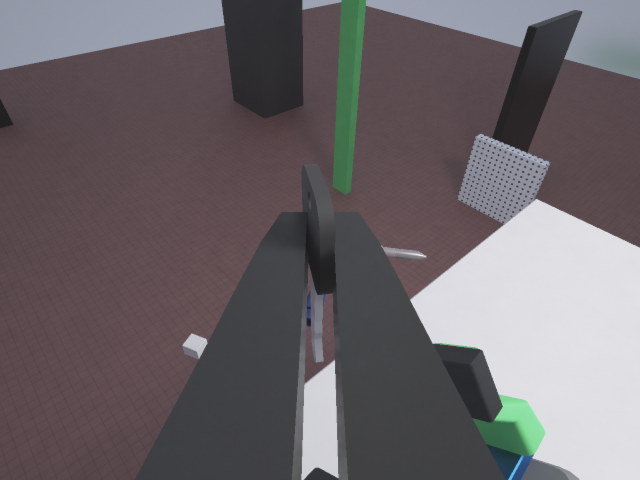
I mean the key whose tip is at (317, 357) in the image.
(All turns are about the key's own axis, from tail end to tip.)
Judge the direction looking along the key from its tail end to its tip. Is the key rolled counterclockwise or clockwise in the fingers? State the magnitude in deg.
Counterclockwise, 10.2°
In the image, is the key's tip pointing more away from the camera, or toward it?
Away
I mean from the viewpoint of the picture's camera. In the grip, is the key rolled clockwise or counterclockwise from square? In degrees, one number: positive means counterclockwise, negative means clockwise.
10.2
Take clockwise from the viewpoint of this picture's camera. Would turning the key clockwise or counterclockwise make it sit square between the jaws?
Clockwise
